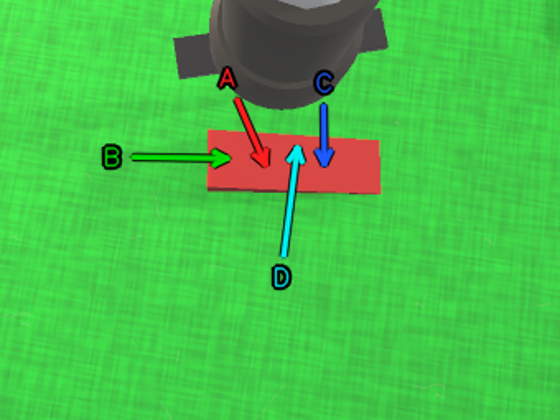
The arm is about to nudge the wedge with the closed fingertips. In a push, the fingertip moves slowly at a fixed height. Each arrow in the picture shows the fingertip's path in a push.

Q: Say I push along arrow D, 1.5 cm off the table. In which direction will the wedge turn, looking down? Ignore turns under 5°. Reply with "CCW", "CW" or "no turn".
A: CCW

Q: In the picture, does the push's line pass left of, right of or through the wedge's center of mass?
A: Right of it

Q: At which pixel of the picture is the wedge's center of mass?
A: (270, 163)

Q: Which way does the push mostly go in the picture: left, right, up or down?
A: up

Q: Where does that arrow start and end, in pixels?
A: From (283, 255) to (297, 148)
